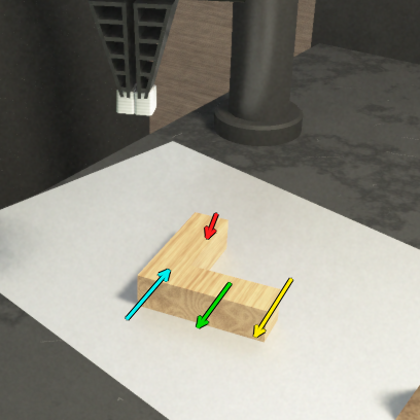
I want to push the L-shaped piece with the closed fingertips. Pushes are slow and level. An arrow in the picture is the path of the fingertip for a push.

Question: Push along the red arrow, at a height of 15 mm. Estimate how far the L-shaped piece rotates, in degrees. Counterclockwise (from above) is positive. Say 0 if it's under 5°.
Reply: 0
